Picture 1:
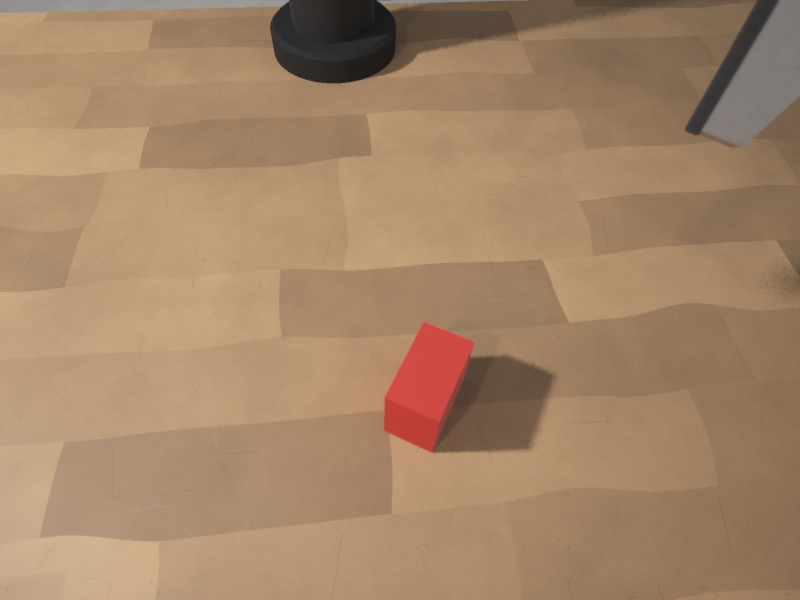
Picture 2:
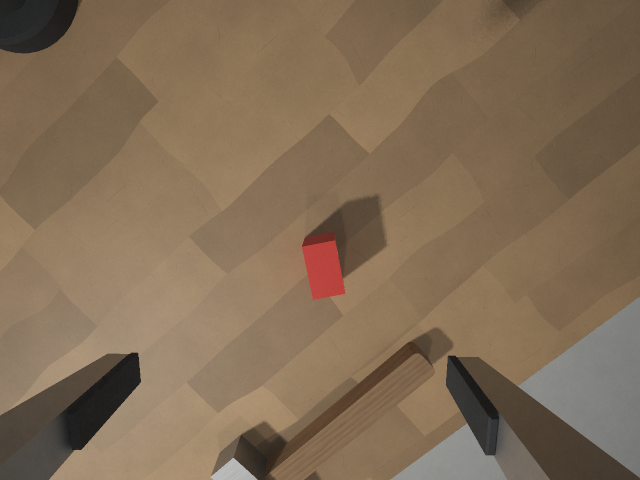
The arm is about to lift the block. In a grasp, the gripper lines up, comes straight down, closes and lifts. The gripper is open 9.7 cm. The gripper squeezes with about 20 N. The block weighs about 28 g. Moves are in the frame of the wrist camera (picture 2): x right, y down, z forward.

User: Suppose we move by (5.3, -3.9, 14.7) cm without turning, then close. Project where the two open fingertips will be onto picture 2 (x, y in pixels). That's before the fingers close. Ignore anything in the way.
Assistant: (313, 241) and (449, 242)

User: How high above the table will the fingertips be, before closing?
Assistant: 1.9 cm

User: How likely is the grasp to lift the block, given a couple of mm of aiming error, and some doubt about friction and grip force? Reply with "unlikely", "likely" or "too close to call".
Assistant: unlikely

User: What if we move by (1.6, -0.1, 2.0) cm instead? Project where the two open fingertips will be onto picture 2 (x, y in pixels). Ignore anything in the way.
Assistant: (210, 345) and (471, 348)

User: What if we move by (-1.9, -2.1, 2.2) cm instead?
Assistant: (118, 290) and (376, 292)

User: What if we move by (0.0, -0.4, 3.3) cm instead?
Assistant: (179, 328) and (418, 330)

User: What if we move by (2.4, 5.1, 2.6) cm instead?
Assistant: (235, 475) and (485, 478)
